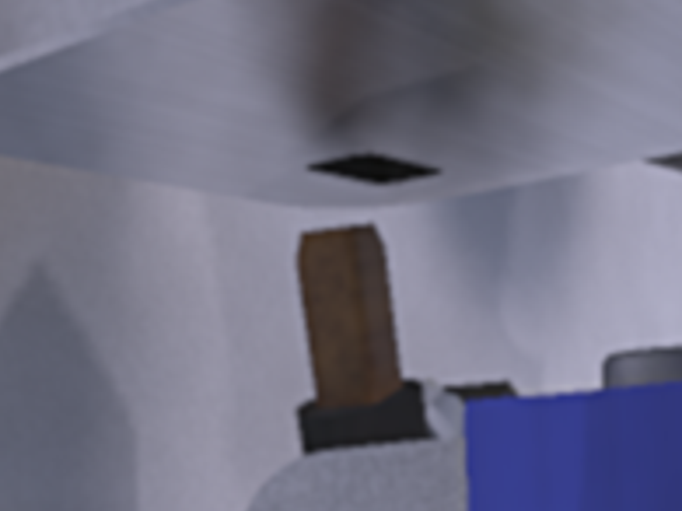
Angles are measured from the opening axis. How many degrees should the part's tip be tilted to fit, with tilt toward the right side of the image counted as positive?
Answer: 4°

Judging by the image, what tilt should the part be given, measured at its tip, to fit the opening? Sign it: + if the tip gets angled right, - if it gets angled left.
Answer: 4°

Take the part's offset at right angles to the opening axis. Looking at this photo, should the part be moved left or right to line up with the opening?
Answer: It should be moved right.

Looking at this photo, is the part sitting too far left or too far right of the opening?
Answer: It's sitting too far left.

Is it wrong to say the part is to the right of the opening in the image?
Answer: Yes

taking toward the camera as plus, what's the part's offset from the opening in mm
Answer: -2 mm

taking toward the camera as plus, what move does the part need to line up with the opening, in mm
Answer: +2 mm

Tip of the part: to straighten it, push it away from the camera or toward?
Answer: Away

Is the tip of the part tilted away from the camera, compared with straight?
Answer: No

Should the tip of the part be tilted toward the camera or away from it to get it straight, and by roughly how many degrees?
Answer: Away from the camera, 9°
